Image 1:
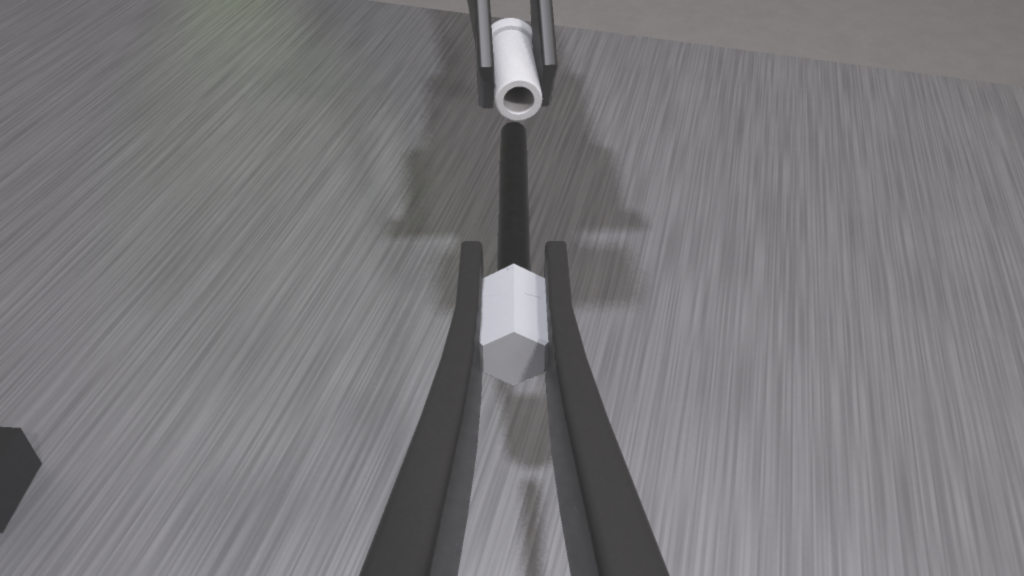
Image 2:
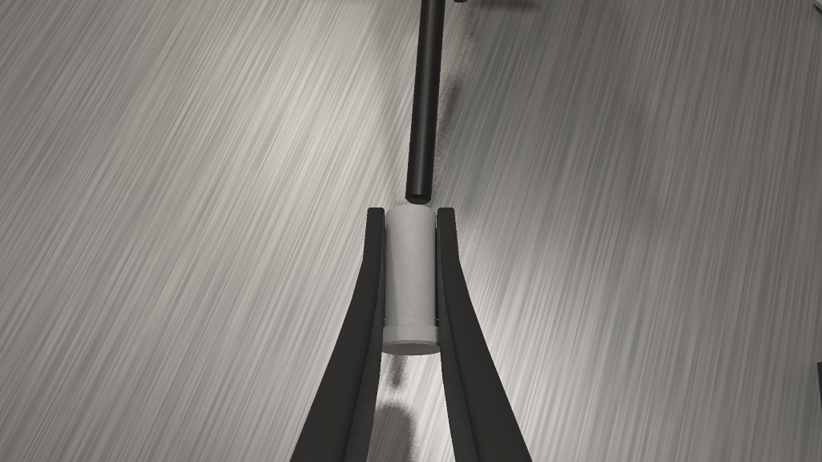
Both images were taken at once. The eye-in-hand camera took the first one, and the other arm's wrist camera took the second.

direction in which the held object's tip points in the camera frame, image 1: [0.00, -0.59, 0.81]
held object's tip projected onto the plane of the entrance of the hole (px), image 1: (511, 121)
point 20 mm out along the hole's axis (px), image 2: (410, 127)
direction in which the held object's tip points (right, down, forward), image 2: [-0.08, 0.96, -0.27]
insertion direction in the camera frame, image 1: [-0.08, -0.66, 0.75]

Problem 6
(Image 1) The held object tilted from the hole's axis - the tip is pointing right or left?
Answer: right

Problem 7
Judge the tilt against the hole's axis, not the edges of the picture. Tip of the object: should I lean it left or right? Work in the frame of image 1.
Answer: Left.

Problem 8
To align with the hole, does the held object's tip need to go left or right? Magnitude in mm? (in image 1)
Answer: right, 2.2 mm

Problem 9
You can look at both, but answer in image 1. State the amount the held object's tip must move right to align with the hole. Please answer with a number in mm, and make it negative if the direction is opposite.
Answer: 2.2
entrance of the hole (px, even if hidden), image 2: (410, 213)
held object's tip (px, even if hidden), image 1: (513, 132)

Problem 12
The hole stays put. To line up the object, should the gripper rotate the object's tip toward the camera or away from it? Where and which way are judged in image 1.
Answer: Rotate the tip 6° toward the camera.
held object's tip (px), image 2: (417, 201)
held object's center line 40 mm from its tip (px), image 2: (430, 36)

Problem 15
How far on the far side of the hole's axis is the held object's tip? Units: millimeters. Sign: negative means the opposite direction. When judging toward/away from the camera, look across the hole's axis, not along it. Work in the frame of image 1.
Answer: 4.7

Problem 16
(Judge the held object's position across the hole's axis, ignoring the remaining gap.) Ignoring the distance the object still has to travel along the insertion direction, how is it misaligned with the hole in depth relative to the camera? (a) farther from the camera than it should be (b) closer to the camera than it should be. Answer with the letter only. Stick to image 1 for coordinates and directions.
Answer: a
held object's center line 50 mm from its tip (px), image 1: (513, 264)
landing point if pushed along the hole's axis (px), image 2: (418, 222)
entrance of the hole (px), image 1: (518, 100)
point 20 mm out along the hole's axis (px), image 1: (527, 150)

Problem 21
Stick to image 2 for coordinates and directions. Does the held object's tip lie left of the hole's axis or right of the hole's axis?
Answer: right

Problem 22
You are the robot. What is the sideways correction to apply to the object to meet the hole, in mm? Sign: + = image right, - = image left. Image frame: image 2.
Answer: -1.5 mm
